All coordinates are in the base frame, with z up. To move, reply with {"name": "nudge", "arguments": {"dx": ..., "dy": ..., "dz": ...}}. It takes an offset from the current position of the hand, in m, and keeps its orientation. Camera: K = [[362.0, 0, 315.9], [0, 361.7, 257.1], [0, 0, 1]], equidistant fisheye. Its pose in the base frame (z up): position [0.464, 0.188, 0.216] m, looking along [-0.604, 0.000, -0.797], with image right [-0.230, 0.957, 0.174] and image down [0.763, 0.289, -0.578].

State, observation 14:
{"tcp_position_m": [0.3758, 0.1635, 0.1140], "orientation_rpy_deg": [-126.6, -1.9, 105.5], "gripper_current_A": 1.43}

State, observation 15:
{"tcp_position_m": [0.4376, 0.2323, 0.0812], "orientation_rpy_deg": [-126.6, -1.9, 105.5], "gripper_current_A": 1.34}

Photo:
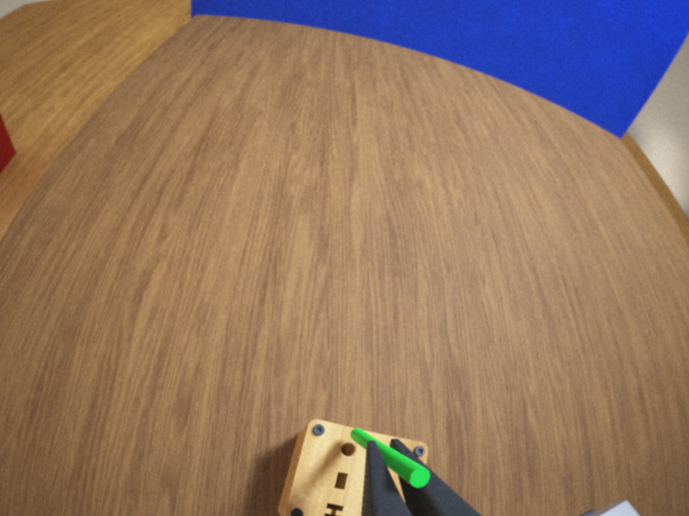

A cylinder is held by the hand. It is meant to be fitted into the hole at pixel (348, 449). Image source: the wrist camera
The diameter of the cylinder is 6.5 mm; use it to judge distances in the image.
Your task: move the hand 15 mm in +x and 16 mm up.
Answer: {"name": "nudge", "arguments": {"dx": 0.0150, "dy": 0.0000, "dz": 0.0160}}
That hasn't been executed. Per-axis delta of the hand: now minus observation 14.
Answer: [0.0618, 0.0688, -0.0328]
